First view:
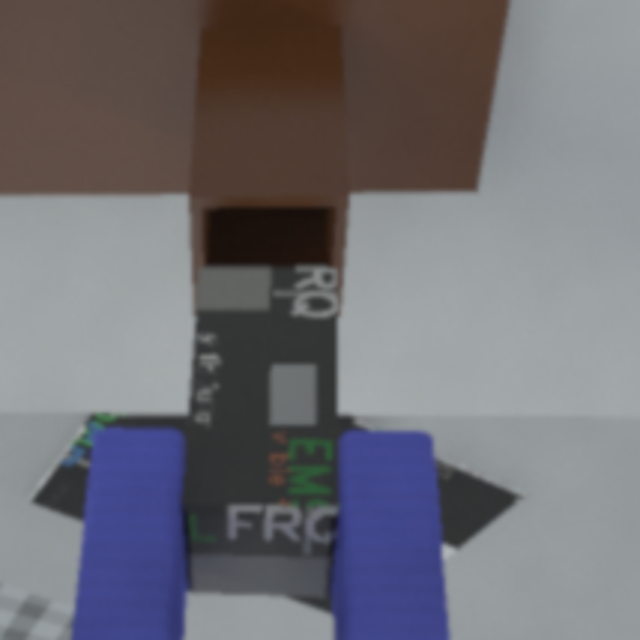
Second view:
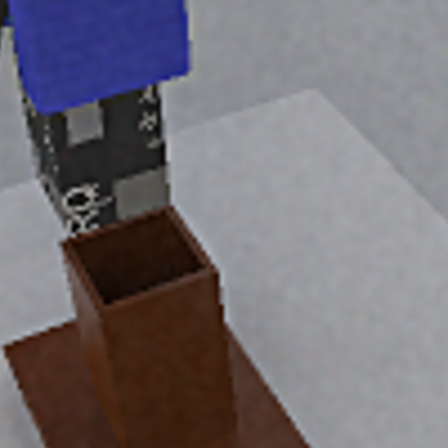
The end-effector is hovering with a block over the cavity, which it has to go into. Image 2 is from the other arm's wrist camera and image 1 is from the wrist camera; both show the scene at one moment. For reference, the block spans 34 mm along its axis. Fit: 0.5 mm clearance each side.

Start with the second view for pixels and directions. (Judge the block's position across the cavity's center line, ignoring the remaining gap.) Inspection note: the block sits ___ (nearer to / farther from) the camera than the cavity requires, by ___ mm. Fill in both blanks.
Nearer to, 0.8 mm
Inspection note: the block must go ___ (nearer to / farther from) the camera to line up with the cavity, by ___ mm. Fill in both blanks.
Farther from, 0.8 mm
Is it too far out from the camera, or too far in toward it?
Too far in toward the camera, 0.8 mm.
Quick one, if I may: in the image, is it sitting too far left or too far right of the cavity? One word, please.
left
